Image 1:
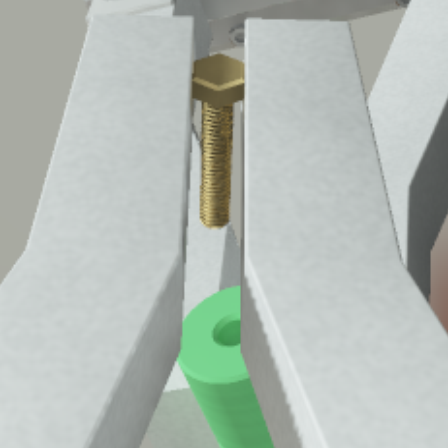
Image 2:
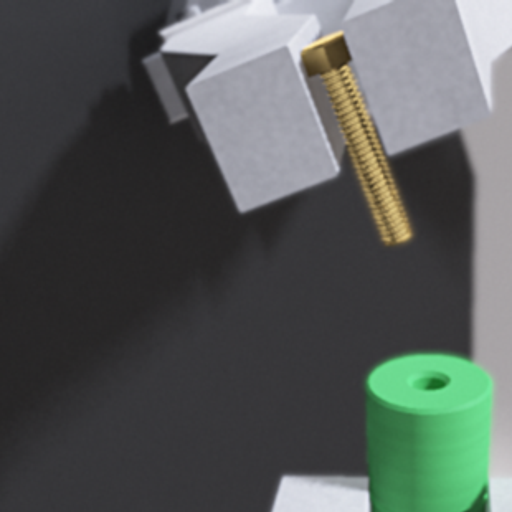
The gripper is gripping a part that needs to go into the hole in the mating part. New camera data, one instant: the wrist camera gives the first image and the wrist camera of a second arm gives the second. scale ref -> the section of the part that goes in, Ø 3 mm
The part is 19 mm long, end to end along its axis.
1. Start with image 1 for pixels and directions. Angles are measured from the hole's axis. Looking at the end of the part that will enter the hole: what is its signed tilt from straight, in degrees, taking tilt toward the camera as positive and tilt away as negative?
-10°
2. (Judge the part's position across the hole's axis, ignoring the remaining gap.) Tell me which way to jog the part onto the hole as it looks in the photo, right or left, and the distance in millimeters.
Left, 3 millimeters
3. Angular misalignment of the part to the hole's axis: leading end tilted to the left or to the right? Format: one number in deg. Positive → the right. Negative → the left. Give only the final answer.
-17
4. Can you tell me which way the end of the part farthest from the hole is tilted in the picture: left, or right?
Right
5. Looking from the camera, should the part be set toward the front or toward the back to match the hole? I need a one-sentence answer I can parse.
It should be set toward the back.
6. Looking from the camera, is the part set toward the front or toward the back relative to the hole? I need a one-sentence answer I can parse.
It is set toward the front.
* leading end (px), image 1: (214, 219)
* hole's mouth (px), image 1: (233, 329)
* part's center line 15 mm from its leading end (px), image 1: (217, 104)
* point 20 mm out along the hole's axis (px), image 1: (169, 191)
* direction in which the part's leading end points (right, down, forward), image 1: [0.00, 0.80, 0.60]
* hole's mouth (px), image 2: (428, 380)
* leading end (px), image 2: (398, 239)
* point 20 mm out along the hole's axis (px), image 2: (429, 190)
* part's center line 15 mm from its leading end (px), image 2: (341, 86)
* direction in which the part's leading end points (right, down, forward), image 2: [0.35, 0.82, 0.45]
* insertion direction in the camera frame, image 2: [0.02, 0.84, 0.54]
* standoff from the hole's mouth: 15 mm
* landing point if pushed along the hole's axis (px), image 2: (400, 381)
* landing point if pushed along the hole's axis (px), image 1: (260, 323)
